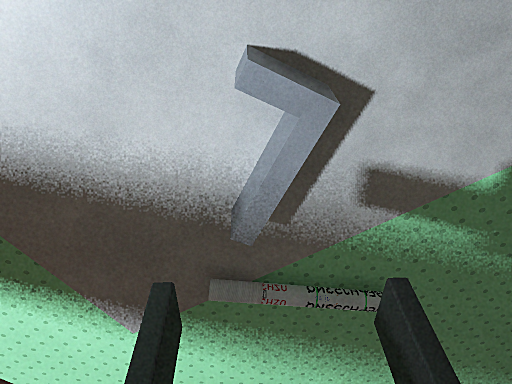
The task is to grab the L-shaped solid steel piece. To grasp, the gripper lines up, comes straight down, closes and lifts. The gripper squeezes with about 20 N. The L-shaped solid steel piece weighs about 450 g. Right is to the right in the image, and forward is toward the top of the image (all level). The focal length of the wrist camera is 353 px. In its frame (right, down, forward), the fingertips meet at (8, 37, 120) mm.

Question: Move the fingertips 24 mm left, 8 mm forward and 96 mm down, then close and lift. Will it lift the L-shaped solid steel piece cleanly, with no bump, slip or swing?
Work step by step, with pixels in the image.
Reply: Open fingertips: (160, 152) and (284, 150)
Their height above the table: 17 mm
Way in: a finger hits the L-shaped solid steel piece at (287, 180).
Answer: No

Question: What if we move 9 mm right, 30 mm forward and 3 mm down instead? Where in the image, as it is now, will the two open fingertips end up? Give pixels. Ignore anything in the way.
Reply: (199, 230) and (424, 226)

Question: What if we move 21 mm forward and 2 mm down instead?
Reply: (171, 253) and (390, 249)

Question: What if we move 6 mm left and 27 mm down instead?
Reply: (174, 250) and (343, 247)

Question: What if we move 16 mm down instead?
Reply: (185, 269) and (365, 266)

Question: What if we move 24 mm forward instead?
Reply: (169, 251) and (394, 247)

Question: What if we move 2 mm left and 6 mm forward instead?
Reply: (171, 293) and (376, 289)

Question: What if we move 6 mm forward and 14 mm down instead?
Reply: (183, 261) and (369, 258)

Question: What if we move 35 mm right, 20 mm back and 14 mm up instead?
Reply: (283, 374) and (481, 369)
